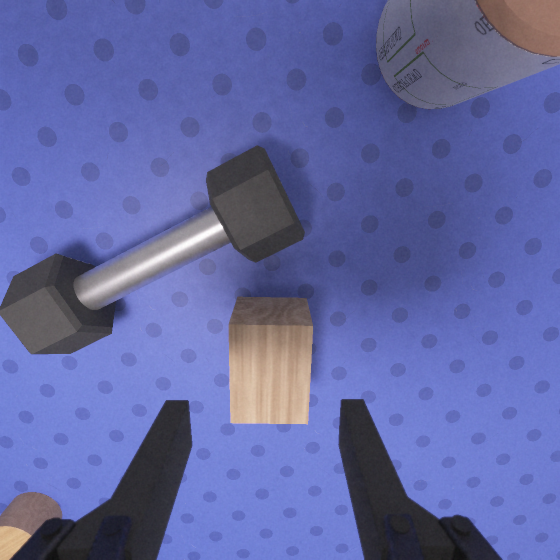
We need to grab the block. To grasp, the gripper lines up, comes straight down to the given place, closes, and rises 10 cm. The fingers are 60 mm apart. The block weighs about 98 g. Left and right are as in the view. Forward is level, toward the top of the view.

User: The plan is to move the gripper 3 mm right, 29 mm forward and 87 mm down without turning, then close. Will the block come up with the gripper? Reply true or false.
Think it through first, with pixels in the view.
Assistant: Open fingertips: [225, 289] and [322, 289]
Their height above the table: 32 mm
Way in: clear.
Between the pads: nothing. They close 5 mm to the side of it.
Answer: false
